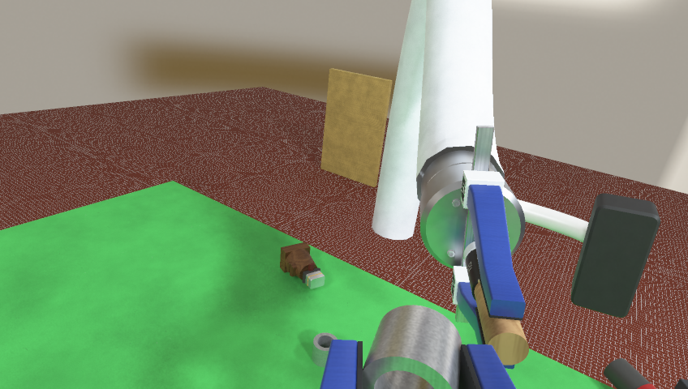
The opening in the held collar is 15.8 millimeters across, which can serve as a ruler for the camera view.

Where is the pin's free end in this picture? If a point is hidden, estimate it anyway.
[507, 349]
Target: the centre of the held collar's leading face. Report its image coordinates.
[418, 339]
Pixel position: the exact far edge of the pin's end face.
[510, 365]
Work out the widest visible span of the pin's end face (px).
42
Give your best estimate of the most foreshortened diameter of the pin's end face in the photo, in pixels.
32
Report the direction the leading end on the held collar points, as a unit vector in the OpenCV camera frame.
[0.31, -0.35, 0.89]
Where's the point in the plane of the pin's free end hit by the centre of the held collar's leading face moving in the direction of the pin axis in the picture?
[418, 277]
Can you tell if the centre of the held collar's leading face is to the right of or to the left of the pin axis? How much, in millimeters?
27.0 mm left
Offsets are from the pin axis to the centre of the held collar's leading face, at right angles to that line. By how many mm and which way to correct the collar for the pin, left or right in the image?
27.0 mm right
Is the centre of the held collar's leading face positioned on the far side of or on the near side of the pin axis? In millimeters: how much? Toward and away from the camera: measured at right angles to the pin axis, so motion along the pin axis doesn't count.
34.2 mm to the near side
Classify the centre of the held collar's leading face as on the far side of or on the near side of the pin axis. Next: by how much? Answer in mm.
34.2 mm to the near side
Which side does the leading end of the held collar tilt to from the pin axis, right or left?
right
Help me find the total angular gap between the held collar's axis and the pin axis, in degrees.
8
